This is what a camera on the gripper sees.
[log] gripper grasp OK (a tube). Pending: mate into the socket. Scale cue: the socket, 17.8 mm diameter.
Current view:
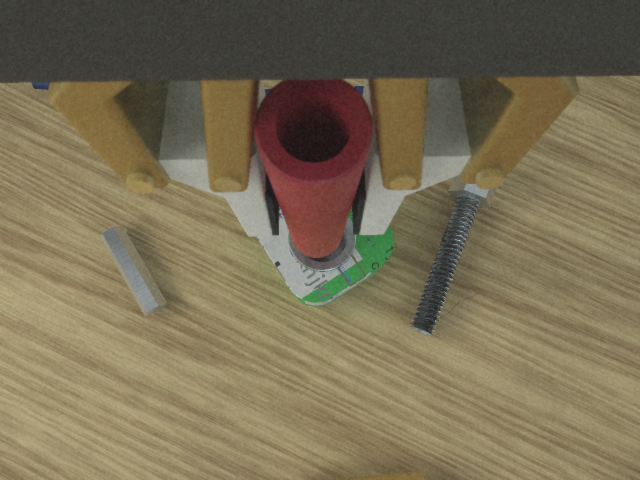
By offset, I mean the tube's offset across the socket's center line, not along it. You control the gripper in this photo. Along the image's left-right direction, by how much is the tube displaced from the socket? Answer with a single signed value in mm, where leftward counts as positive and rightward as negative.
+1.9 mm

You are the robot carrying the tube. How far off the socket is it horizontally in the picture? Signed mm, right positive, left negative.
-1.9 mm

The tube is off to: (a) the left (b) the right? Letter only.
a

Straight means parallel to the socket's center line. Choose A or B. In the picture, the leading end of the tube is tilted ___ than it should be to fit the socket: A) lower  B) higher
B

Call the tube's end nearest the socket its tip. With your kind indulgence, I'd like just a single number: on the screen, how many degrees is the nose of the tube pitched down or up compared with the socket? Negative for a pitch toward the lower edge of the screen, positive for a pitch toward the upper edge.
+2°

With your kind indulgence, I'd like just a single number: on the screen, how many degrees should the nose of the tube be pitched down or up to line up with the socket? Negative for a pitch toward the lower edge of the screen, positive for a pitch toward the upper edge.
-2°
